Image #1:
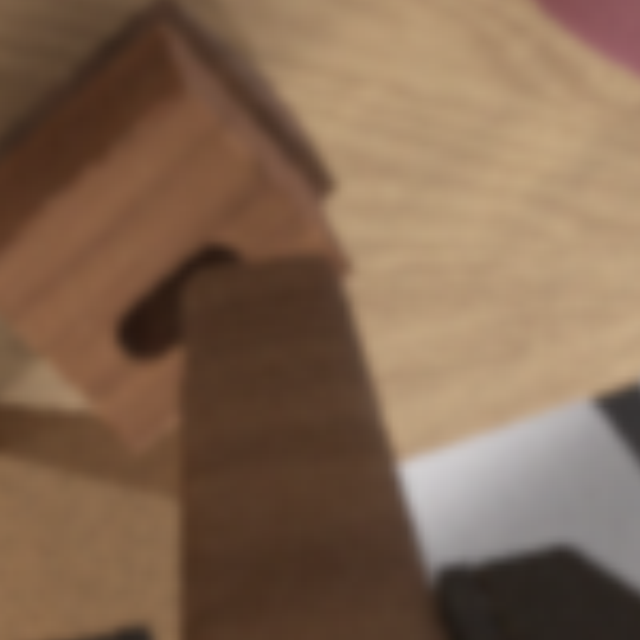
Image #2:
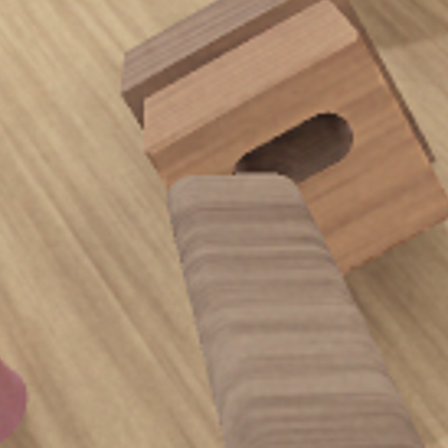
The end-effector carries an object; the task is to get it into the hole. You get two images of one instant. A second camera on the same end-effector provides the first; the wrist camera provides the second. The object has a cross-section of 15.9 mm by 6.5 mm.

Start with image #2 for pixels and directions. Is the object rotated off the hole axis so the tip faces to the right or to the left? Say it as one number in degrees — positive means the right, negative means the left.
-3

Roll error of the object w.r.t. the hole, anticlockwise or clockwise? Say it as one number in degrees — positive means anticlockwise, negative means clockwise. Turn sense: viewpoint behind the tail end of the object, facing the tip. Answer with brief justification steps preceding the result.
Across its tip, its midline runs from (167, 201) to (299, 199)
Matched to the hole, that would run from (176, 232) to (291, 167)
So it's rolled about 31° clockwise
Final answer: -31

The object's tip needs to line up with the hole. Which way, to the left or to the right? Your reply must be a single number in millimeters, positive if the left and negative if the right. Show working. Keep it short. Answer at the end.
Tip at (233, 200), hole at (293, 157)
Gap along the axis ≈ 9.2 mm
Pushed straight in, it lands at (229, 180)
Its miss has a component of 67.4 px to the left
Scale that way ≈ 8.12 px/mm
Offset = 67.4 / 8.12 = 8.3 mm
Final answer: -8.3

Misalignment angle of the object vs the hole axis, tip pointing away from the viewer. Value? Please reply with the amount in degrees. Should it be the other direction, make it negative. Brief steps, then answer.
Tip at (233, 200)
50 mm back along its center line: (306, 396)
If it were straight, that would be at (266, 360)
The difference has a component of 46.8 px away from the viewer
At about 10.67 px/mm, that's 46.8 / 10.67 = 4.4 mm
Its tail end leans asin(4.4 / 50) = 5° that way, so its tip points toward the viewer
Final answer: -5

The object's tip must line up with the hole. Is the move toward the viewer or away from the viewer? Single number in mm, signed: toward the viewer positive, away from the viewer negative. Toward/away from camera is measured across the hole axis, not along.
0.6

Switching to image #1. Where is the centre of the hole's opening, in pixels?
(181, 303)

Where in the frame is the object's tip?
(262, 291)

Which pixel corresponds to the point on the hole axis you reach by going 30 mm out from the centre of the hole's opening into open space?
(209, 421)

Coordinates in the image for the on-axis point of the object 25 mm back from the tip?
(274, 376)

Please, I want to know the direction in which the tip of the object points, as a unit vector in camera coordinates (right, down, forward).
[0.08, -0.38, 0.92]

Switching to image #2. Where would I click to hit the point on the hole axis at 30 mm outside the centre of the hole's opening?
(320, 227)

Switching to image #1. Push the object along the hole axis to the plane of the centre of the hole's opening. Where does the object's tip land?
(251, 261)

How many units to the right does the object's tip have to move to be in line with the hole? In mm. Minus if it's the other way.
-8.0

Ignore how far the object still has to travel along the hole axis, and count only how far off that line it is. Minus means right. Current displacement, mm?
-8.0 mm
